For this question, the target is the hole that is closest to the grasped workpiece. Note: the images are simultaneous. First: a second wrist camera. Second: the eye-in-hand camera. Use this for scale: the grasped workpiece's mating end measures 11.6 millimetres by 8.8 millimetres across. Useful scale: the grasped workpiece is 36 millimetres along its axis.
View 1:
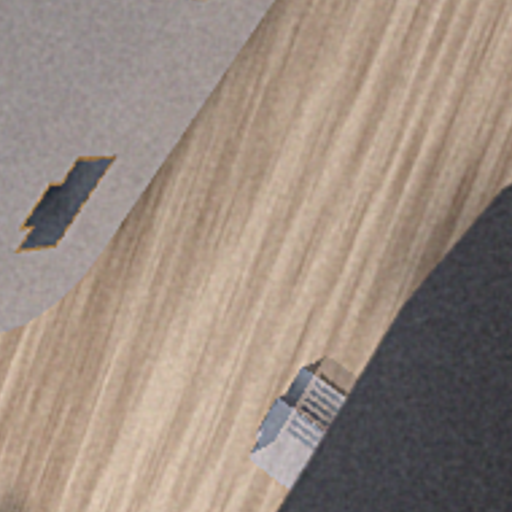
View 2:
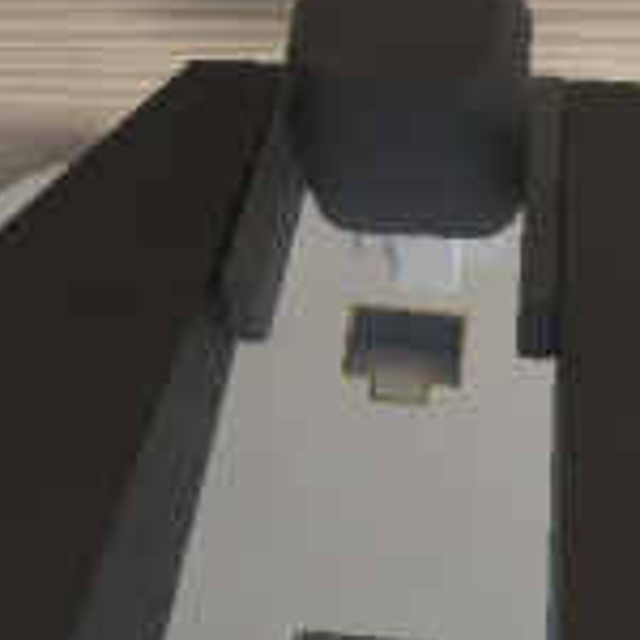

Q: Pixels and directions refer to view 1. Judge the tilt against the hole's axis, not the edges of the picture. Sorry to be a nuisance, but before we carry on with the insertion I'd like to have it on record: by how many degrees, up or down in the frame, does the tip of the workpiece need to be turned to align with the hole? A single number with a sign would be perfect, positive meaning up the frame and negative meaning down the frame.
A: +5.5°

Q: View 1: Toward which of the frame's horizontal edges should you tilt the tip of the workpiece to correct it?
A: Toward the top edge

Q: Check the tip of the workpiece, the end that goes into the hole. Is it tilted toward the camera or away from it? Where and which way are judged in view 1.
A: Away from it

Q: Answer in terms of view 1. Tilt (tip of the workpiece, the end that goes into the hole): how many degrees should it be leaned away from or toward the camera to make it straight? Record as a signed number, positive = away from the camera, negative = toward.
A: -2.8°

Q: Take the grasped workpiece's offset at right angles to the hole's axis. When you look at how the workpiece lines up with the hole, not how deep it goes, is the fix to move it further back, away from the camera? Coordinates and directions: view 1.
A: No

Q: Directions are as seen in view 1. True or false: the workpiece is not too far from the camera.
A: False

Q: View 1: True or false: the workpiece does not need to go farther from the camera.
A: True
